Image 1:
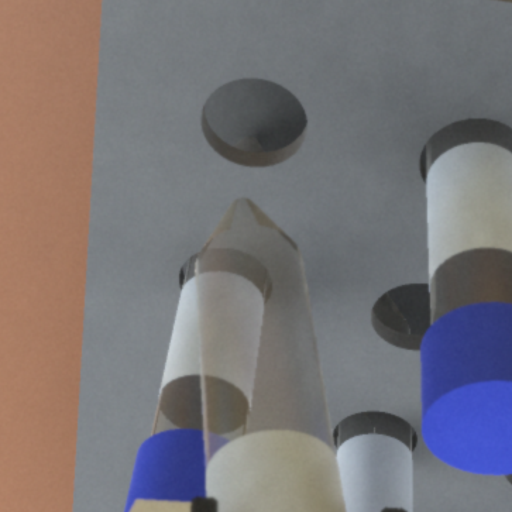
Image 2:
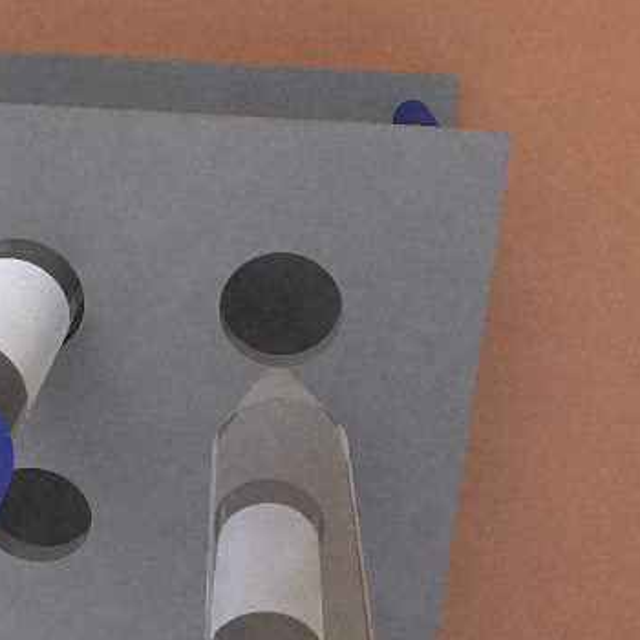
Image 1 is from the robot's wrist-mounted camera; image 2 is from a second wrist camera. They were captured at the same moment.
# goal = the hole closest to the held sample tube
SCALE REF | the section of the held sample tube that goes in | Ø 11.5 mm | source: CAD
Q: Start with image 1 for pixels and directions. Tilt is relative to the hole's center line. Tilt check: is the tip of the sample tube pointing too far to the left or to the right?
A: left
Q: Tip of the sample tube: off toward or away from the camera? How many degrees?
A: Away, 2.4°
